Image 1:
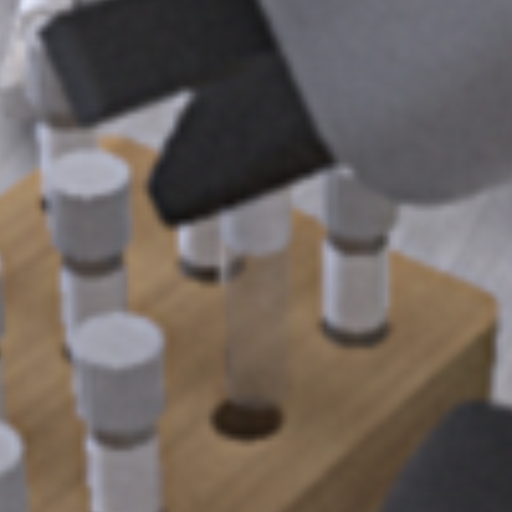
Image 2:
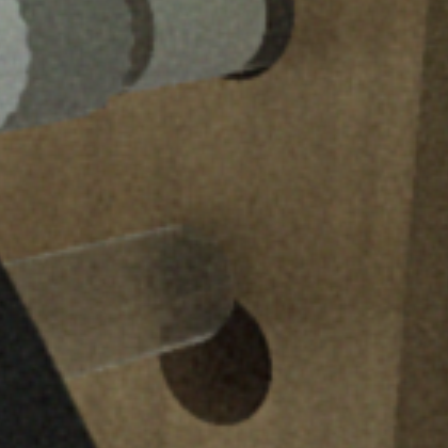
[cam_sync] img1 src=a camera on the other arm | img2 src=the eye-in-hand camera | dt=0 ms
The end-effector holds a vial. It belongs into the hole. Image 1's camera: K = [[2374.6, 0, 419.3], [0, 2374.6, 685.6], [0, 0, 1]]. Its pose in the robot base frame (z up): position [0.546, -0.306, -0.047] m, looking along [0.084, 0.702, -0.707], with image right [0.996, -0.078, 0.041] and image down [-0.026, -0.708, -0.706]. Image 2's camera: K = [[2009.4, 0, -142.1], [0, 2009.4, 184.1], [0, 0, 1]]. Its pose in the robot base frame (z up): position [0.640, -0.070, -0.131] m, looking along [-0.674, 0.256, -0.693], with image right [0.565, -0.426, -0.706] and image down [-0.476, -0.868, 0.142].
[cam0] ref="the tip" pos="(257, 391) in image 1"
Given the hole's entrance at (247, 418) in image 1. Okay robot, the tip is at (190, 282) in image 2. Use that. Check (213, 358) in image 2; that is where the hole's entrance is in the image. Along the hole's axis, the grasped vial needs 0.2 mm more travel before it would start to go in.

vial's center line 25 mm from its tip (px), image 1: (256, 234)
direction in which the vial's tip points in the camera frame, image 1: [-0.04, 0.72, 0.69]
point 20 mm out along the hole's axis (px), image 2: (36, 420)
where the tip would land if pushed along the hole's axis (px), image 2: (192, 281)
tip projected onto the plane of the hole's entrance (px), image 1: (257, 392)

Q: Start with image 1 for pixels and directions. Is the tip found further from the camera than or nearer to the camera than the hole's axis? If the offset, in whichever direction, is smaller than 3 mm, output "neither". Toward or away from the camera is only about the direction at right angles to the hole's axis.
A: further

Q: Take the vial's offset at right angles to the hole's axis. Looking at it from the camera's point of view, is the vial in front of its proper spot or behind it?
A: behind

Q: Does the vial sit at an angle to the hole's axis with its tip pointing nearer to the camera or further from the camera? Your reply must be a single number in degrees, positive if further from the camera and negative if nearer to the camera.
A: -1
